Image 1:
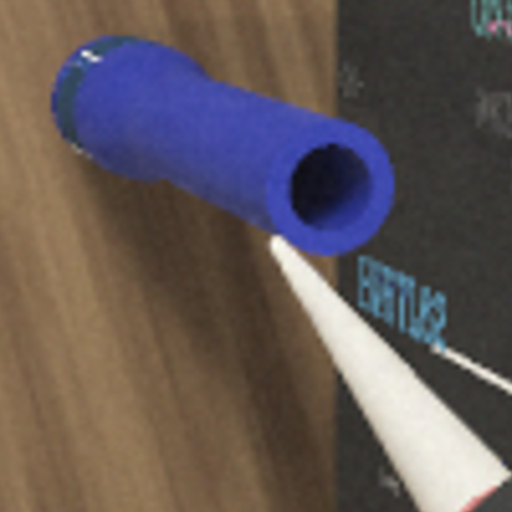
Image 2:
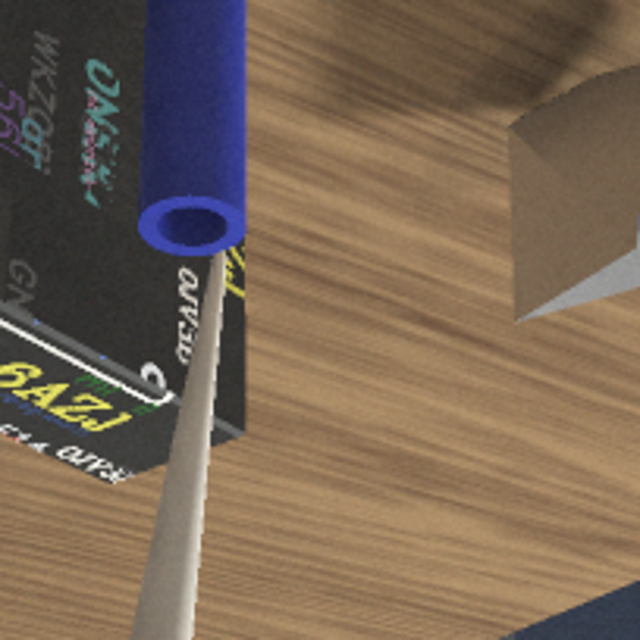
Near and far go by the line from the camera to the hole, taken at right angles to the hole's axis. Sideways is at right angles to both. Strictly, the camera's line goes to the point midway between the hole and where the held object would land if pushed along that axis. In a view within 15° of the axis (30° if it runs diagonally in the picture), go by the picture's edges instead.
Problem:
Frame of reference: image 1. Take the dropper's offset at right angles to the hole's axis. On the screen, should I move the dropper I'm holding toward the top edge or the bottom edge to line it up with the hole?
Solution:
top
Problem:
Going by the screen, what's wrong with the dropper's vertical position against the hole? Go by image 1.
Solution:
It's low
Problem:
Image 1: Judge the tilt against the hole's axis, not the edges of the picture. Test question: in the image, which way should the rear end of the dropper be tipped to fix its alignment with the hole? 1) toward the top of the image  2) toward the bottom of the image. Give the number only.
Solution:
1
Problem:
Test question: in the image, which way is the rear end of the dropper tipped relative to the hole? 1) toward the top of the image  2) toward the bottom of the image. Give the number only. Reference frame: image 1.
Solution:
2
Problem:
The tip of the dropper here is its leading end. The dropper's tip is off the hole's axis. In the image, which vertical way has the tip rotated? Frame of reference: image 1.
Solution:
Up
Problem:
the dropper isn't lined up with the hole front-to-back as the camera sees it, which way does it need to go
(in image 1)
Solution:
back, away from the camera
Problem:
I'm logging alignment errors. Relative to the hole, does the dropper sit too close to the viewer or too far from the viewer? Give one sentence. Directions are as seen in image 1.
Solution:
It sits too close to the viewer.
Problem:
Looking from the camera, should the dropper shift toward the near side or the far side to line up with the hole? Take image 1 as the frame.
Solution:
Far side
